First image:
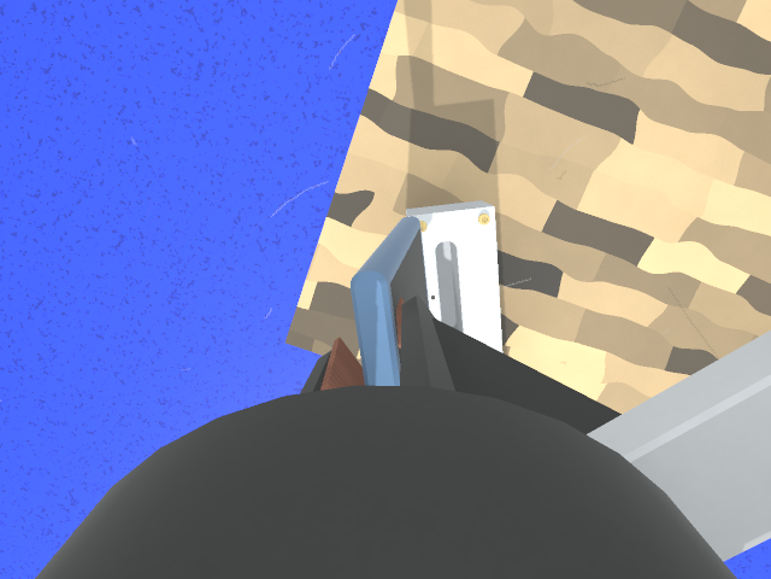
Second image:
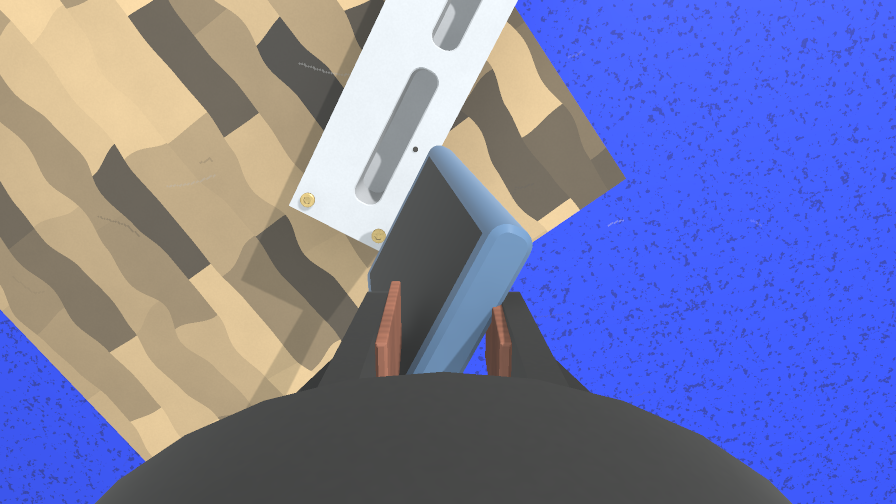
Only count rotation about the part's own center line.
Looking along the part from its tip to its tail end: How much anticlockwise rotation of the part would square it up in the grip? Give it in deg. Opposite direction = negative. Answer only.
-27

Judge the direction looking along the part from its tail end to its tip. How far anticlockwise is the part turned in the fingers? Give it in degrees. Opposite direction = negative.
-27

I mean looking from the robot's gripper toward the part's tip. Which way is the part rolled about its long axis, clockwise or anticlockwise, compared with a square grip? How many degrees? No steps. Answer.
27° clockwise

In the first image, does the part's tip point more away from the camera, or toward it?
Away

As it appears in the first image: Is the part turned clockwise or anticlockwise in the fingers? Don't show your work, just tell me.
Clockwise
